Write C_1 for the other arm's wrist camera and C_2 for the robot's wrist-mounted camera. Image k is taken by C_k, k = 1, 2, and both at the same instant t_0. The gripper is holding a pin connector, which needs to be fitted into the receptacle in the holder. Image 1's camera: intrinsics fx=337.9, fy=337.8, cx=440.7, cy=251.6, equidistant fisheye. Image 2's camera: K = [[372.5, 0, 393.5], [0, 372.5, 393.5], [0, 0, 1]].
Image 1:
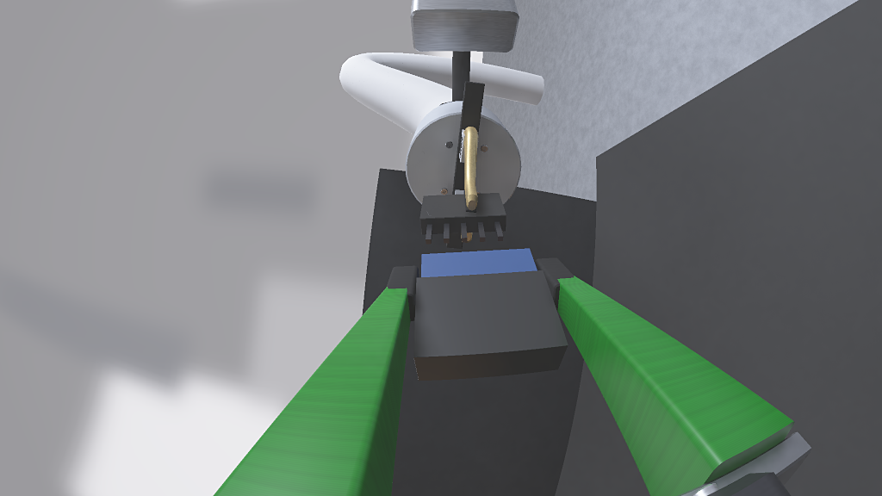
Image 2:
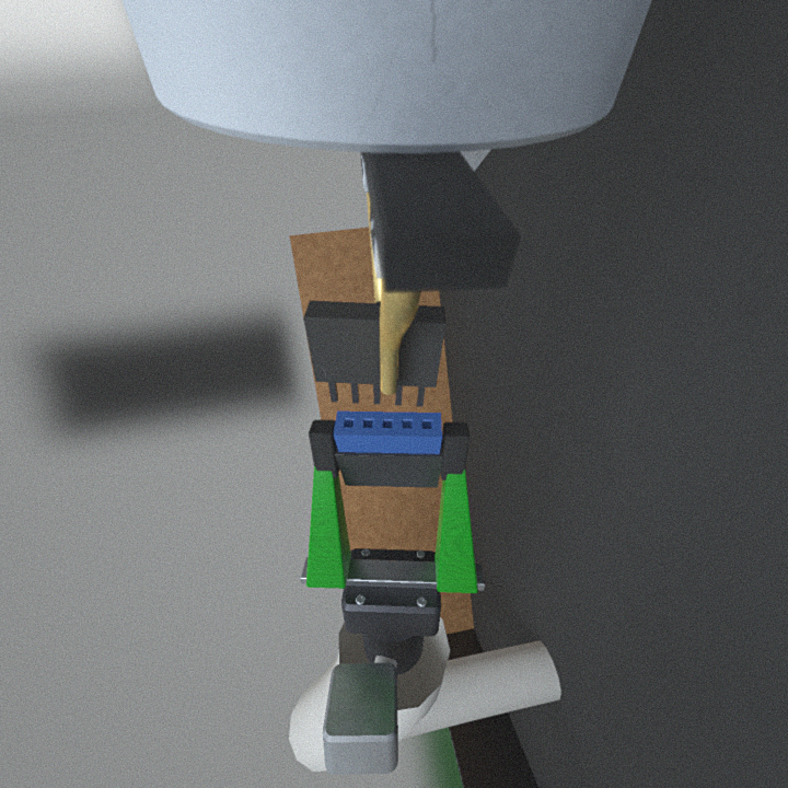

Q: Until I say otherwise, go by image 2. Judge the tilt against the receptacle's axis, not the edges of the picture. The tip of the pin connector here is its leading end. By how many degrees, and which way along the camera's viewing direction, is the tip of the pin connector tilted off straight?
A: 6° toward the camera
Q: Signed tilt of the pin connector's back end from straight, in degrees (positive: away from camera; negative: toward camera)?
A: +6°
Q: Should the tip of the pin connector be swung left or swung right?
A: It should be swung right.
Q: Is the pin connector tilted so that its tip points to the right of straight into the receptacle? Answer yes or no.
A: no
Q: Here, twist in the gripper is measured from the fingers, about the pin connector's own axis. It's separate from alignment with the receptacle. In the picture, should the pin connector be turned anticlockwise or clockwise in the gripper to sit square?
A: anticlockwise
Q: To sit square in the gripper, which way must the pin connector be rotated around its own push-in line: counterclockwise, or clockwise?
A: It must be rotated counterclockwise, by 9 degrees.
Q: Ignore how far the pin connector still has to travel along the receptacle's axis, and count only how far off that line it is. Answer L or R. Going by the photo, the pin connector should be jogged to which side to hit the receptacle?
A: R
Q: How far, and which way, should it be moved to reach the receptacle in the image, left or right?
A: 3.5 mm right
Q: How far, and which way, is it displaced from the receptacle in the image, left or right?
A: 3.5 mm left
